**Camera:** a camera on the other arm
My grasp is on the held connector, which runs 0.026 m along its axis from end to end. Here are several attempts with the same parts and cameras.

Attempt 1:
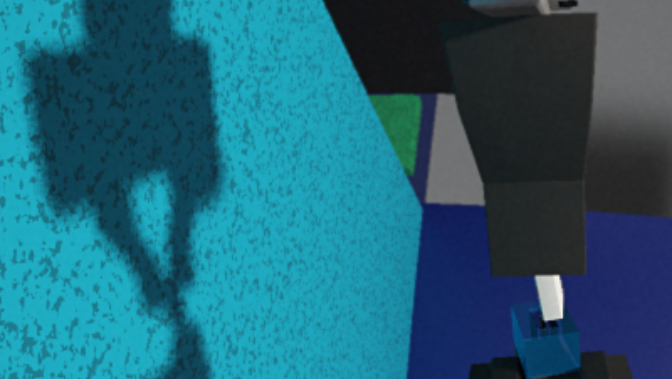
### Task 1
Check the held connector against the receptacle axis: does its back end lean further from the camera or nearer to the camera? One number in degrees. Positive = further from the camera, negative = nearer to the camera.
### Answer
0
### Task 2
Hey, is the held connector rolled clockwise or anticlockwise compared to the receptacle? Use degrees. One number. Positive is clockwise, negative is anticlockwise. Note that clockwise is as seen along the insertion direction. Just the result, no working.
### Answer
13
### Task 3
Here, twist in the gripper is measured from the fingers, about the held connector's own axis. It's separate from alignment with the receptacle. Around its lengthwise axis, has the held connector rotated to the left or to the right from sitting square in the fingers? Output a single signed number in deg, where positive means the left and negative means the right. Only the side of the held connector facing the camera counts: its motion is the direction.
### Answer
0
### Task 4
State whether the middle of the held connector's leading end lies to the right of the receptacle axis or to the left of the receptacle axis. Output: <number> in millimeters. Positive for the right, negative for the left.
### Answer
3
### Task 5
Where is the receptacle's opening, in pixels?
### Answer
[543, 317]
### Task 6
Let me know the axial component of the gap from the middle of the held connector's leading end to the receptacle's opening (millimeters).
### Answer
3 mm

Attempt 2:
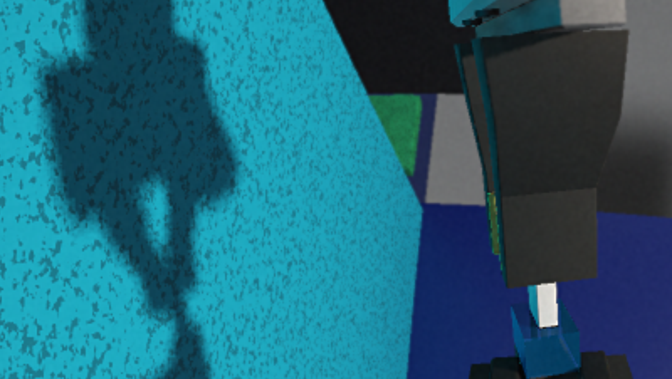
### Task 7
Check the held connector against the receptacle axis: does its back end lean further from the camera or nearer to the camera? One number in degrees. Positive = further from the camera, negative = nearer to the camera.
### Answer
0
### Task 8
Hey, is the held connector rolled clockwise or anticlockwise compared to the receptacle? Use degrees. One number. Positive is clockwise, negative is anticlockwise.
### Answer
0
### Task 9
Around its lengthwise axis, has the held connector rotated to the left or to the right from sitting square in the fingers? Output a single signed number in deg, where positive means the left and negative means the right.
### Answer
0
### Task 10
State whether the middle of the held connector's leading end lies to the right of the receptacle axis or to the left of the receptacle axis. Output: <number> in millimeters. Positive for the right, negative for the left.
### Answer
0
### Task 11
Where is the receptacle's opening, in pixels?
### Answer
[543, 317]
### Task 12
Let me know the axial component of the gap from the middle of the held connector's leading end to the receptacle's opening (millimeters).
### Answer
0 mm

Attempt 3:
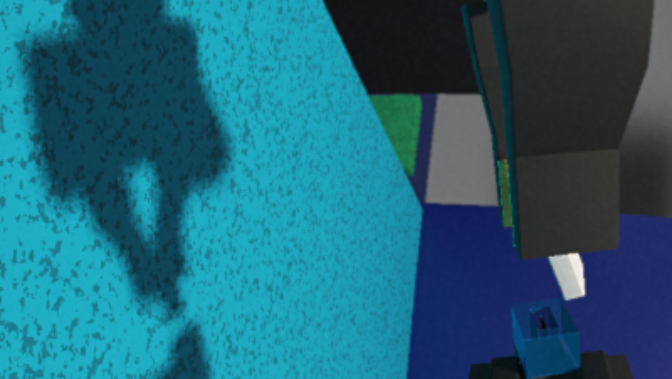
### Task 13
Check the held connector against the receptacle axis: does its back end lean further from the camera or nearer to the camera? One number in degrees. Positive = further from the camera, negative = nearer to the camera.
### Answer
-14
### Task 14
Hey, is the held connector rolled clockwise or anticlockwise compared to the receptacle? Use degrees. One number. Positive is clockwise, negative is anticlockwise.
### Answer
14
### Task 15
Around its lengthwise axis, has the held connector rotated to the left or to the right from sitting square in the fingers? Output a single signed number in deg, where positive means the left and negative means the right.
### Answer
16
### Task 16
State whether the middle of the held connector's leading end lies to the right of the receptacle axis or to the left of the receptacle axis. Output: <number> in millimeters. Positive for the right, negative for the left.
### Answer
8
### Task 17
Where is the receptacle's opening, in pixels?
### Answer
[543, 317]
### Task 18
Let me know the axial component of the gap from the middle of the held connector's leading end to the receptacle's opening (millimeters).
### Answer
11 mm

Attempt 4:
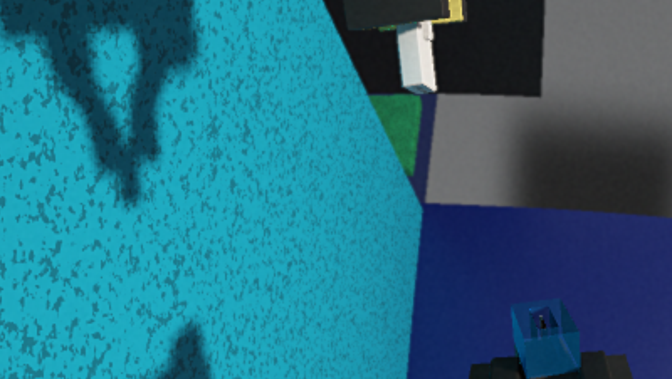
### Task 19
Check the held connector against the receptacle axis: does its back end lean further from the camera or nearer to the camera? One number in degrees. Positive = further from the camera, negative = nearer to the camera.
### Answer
13
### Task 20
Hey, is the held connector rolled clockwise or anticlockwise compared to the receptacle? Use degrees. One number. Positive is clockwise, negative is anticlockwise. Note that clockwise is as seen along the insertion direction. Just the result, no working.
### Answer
13
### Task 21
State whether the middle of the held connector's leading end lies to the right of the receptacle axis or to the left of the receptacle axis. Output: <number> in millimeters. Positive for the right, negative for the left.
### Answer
-25
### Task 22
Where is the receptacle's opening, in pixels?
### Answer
[543, 317]
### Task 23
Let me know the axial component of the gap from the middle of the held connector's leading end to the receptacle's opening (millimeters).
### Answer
61 mm

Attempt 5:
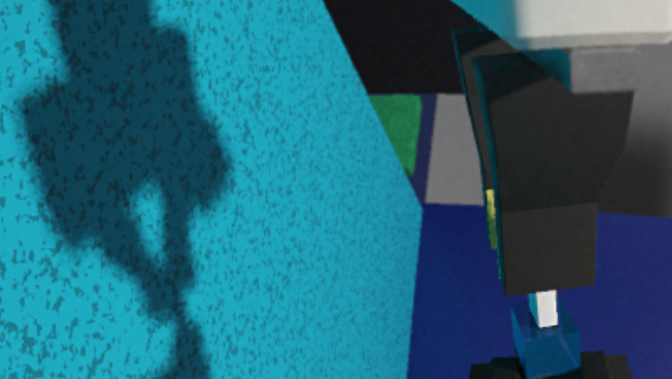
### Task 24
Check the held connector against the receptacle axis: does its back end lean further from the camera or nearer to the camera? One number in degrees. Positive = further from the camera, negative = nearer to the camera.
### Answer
-1
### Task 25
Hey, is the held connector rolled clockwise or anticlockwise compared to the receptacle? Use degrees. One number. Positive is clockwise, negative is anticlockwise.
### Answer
0
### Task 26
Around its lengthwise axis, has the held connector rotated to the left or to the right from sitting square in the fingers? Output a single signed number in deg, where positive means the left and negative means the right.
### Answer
0
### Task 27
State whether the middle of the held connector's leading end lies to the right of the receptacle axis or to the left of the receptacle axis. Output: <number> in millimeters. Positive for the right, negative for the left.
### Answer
0
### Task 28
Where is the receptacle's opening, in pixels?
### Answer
[543, 317]
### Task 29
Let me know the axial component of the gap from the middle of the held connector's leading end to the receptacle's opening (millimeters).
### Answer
0 mm

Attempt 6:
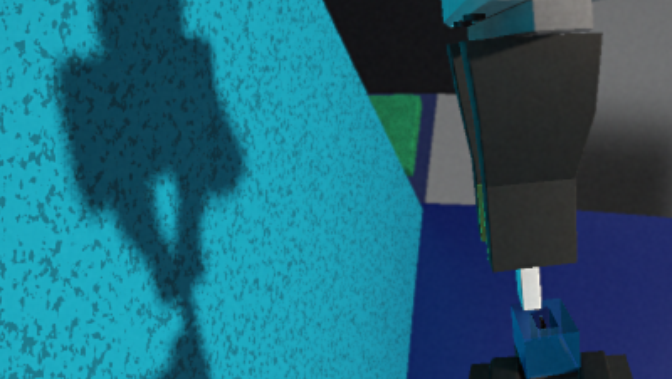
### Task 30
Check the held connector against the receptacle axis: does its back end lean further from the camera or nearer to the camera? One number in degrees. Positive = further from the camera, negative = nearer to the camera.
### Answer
1
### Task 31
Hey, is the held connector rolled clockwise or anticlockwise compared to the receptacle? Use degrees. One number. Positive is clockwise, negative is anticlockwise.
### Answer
3
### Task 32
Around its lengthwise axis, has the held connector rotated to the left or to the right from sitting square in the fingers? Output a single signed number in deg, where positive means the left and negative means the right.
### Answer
3
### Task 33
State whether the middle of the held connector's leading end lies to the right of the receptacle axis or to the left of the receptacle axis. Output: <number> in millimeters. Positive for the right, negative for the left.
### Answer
-3
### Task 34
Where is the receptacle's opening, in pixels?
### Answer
[543, 317]
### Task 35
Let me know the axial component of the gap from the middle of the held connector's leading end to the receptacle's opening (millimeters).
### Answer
0 mm

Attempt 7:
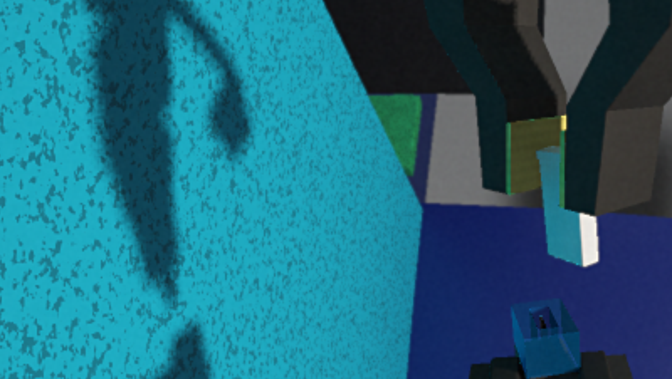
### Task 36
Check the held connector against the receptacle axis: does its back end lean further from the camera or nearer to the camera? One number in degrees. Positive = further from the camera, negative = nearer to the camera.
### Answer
-1
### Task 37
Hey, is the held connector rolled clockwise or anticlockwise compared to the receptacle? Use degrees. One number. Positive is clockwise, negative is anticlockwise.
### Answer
-27
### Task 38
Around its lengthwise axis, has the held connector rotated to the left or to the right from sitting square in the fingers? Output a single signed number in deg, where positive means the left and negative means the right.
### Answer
9
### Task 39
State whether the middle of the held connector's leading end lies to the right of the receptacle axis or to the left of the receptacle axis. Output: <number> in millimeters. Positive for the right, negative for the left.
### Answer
8
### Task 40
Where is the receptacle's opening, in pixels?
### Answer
[543, 317]
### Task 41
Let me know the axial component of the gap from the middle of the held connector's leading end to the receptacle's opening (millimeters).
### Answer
19 mm

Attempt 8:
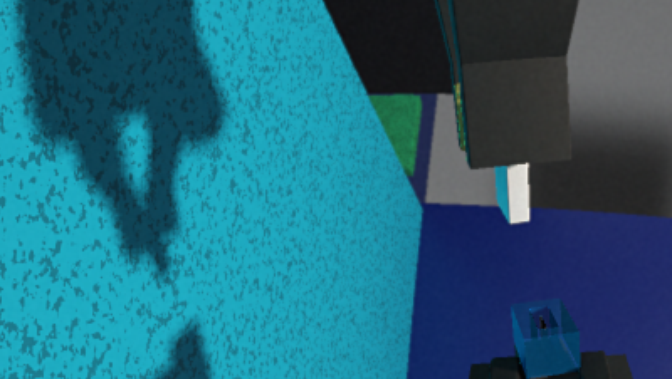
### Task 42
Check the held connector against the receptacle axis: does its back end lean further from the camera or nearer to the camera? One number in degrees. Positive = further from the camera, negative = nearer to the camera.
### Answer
-11
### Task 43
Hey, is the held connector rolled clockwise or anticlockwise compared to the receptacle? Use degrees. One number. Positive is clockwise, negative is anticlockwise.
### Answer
-5
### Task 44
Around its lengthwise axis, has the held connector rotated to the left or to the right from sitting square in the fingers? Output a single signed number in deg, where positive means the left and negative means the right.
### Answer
-5
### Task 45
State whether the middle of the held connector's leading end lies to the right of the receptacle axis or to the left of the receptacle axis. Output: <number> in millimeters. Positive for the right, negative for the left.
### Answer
-6
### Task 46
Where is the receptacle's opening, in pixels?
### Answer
[543, 317]
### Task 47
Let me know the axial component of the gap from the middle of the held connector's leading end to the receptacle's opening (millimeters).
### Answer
29 mm
